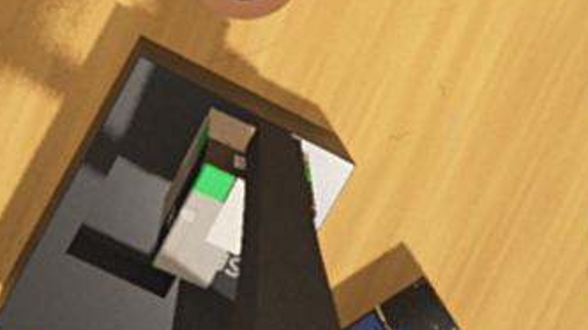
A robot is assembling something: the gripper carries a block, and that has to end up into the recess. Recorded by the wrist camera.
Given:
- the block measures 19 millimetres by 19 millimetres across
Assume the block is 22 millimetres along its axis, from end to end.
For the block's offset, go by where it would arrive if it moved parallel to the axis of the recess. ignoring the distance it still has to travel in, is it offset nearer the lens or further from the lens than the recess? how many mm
nearer the lens, 9.0 mm

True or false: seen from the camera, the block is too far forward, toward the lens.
True

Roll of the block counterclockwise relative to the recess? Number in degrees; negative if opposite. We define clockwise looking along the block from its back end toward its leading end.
2.9

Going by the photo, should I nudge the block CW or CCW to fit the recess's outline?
Nudge it 2.9° CW.

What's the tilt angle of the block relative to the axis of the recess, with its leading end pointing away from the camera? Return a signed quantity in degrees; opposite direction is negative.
-4.4

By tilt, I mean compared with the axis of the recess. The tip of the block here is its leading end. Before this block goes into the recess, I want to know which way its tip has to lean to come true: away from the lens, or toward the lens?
Away from the lens

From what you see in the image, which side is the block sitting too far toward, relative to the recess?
The right

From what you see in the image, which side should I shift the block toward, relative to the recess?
The left

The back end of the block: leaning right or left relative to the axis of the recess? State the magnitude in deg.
Left, 7.0 degrees

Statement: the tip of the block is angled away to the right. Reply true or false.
true

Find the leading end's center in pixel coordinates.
(236, 174)

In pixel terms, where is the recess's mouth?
(141, 228)

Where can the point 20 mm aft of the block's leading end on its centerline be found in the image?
(234, 234)

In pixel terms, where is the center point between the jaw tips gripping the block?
(240, 199)

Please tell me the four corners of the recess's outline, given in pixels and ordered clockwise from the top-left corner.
(118, 155), (218, 203), (164, 299), (65, 253)

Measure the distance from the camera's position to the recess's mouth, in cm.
17.7 cm

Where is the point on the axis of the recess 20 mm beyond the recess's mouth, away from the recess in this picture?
(141, 283)

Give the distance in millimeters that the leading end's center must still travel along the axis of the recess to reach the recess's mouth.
3.6 mm

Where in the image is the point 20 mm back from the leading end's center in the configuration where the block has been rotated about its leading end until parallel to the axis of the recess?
(248, 223)

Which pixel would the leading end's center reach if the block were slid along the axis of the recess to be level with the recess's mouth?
(234, 166)

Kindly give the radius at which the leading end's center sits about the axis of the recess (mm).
19.9 mm

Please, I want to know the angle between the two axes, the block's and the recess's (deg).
8.2 degrees
